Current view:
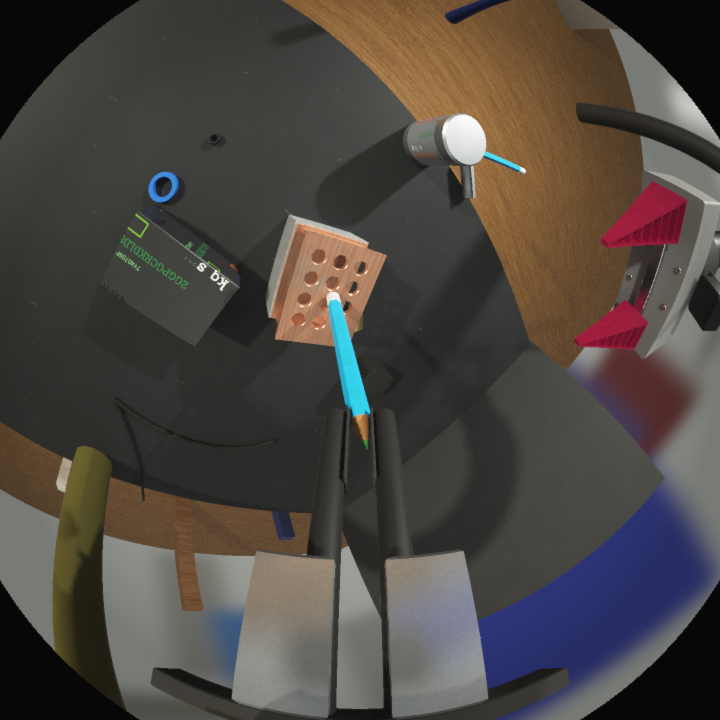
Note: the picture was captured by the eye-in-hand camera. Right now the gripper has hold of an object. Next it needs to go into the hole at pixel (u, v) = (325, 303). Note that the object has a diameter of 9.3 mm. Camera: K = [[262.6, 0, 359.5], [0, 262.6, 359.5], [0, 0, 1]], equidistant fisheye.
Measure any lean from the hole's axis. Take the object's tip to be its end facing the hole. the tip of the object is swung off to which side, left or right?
right
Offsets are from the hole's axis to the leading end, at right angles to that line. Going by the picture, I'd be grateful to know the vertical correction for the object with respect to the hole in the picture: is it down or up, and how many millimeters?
Down, 5 mm
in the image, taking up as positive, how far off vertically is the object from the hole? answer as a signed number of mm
+5 mm
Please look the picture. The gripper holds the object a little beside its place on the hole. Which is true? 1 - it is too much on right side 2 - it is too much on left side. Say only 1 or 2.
1
